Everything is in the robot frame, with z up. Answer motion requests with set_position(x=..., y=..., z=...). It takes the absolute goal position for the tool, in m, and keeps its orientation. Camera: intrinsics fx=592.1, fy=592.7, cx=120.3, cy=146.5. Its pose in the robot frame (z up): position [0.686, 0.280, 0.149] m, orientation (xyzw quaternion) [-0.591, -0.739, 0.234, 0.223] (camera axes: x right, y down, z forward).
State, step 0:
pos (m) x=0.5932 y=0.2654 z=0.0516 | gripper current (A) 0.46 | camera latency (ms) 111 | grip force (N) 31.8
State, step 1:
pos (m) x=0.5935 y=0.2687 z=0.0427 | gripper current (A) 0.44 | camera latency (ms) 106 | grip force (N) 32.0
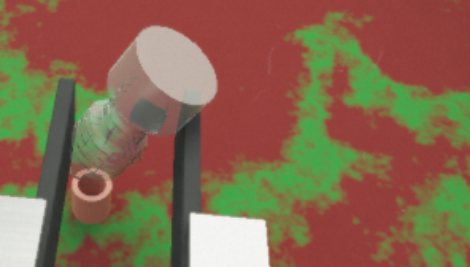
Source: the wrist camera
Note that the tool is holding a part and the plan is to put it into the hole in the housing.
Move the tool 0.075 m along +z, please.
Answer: set_position(x=0.5935, y=0.2687, z=0.1177)

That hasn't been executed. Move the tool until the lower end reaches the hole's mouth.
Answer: set_position(x=0.5880, y=0.2715, z=0.0303)

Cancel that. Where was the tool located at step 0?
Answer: x=0.5932 y=0.2654 z=0.0516
